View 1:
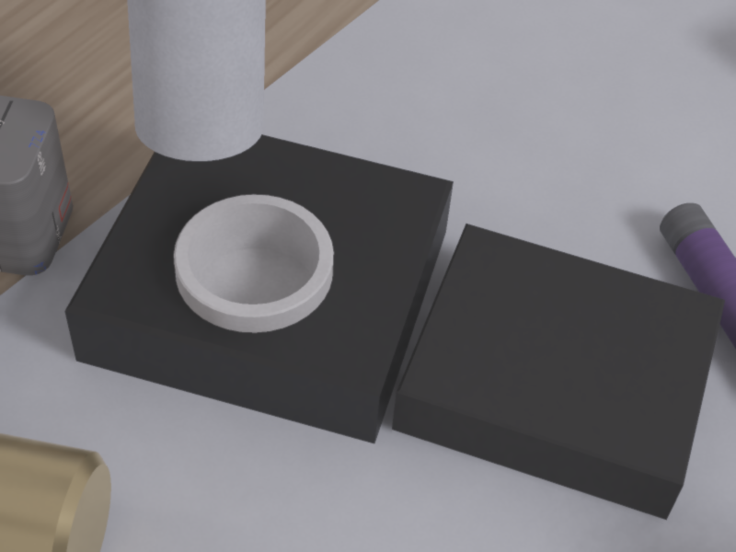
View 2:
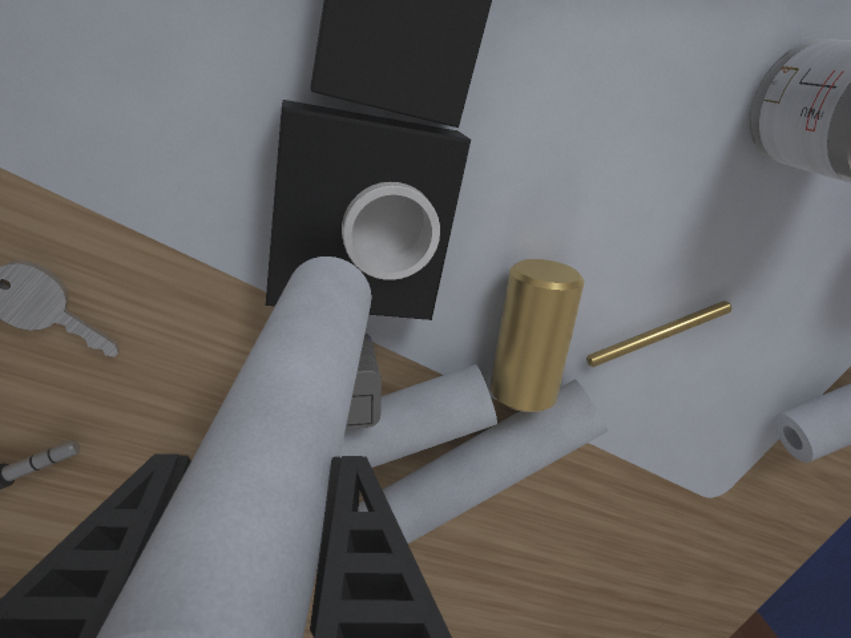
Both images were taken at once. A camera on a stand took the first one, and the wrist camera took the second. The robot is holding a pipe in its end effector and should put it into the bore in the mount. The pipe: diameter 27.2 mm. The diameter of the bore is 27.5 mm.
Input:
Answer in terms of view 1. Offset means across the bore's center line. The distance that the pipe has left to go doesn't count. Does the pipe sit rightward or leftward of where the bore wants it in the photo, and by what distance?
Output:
Leftward, 9.9 mm
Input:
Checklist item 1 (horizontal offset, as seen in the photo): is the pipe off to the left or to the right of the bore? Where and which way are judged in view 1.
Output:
Left
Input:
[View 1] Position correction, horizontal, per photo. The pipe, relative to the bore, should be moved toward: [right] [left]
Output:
Right
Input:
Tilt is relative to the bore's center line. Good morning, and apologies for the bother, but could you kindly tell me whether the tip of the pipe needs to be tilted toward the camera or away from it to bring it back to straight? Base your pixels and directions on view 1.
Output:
Away
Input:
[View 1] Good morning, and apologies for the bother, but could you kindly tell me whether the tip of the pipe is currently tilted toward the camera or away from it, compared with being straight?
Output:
Toward
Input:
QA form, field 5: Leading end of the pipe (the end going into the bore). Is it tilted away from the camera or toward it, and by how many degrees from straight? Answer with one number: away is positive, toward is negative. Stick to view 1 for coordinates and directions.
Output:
-11°
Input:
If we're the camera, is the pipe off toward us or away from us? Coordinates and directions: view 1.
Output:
away from us
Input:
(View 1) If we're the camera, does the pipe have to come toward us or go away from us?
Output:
toward us
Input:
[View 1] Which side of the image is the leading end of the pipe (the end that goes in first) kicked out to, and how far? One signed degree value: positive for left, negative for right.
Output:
2°
